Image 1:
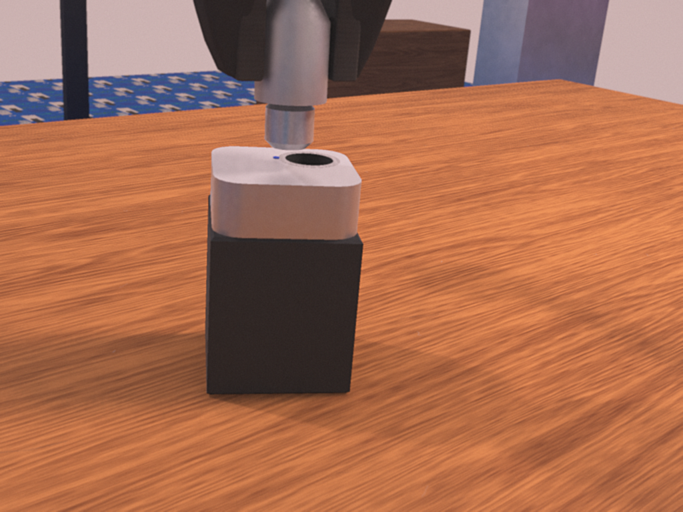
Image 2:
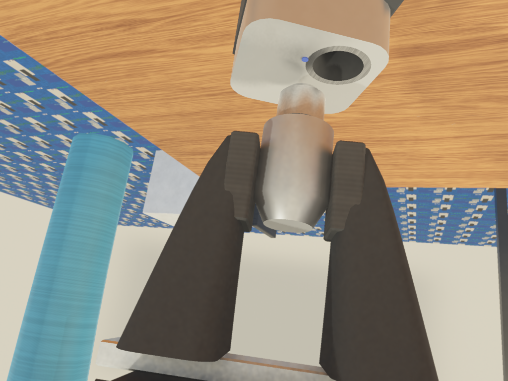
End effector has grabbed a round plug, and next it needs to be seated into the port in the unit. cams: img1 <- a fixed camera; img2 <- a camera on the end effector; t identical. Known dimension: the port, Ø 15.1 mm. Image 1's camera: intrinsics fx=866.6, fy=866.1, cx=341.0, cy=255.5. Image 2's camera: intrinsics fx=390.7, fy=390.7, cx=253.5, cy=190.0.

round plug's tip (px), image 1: [288, 146]
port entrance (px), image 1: [309, 159]
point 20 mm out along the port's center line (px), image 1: [313, 95]
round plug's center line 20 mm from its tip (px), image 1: [291, 79]
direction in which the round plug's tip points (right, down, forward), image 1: [-0.06, 0.95, 0.32]
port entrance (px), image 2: [337, 66]
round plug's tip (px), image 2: [302, 92]
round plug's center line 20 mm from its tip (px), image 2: [296, 149]
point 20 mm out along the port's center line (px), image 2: [333, 126]
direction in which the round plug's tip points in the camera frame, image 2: [0.14, -0.94, 0.32]
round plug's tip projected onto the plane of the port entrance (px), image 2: [304, 76]
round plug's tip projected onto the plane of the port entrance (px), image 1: [287, 165]
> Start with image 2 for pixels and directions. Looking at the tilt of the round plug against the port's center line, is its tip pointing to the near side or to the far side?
far side
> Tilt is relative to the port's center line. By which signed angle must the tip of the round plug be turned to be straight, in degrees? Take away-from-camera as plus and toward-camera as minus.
-2°
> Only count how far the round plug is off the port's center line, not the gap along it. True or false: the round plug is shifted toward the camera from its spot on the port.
False
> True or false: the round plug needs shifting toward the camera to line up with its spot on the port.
True
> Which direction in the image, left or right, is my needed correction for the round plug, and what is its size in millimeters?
Right, 10 mm
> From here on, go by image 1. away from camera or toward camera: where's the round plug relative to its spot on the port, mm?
toward camera, 10 mm
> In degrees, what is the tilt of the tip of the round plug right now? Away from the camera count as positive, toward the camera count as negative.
-2°
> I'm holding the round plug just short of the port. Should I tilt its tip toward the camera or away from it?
Away from the camera.
